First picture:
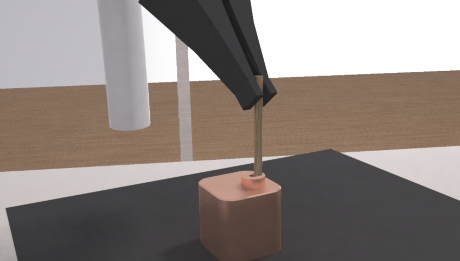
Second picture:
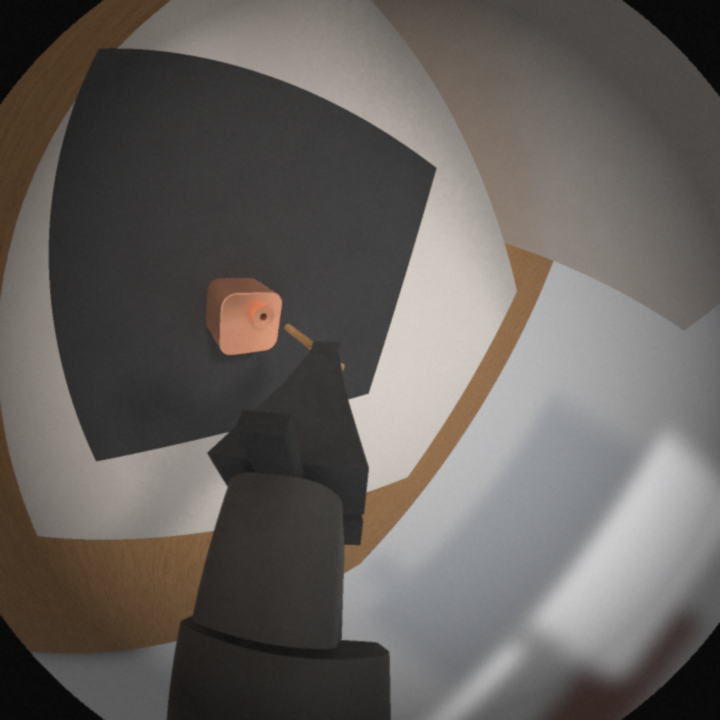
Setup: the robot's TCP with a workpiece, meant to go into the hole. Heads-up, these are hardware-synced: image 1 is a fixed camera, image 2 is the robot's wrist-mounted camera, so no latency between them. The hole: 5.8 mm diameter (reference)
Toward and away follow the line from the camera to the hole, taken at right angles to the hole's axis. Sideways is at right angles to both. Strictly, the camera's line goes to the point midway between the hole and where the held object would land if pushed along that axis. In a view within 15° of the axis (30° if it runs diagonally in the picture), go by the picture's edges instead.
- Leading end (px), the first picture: (257, 174)
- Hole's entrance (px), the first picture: (253, 175)
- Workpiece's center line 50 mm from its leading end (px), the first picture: (258, 100)
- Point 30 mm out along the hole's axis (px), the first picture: (252, 134)
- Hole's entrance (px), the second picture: (263, 317)
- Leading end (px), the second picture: (287, 327)
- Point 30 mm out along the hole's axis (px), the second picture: (282, 333)
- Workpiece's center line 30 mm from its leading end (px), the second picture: (308, 343)
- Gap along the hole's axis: 7.0 mm
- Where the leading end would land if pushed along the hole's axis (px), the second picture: (283, 323)
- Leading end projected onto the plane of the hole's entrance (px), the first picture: (258, 184)

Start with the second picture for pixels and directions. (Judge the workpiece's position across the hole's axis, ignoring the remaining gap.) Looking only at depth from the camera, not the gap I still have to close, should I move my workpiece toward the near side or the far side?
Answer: Toward the near side.

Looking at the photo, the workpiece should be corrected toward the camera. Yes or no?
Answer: Yes

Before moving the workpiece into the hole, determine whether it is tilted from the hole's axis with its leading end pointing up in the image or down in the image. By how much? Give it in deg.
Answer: Down, 0.8 degrees

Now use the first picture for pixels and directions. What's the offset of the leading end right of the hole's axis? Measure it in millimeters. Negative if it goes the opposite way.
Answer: 3.4

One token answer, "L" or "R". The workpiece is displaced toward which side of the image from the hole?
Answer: R
